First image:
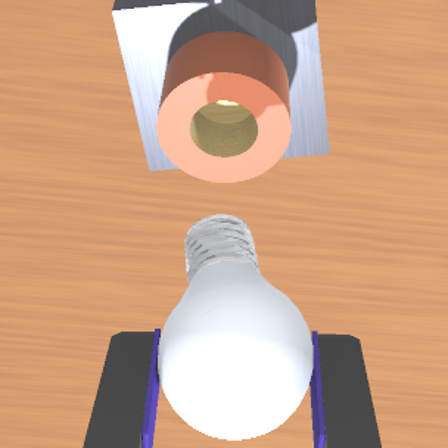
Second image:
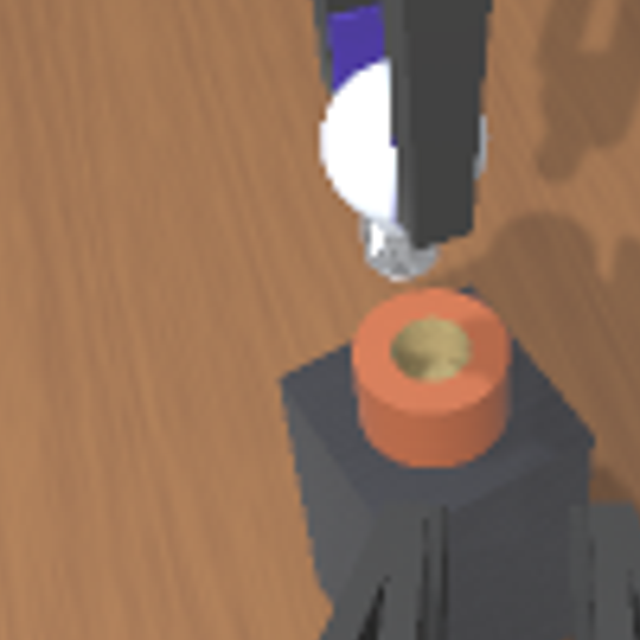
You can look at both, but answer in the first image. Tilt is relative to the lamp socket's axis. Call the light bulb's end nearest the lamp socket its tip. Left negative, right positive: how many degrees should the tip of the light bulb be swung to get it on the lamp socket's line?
8°
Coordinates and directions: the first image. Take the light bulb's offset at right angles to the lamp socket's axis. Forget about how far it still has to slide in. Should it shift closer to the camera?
Yes
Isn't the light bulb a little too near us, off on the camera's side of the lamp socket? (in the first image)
No
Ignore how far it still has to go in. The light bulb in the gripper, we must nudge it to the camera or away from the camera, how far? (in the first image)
To the camera, 4.0 mm.
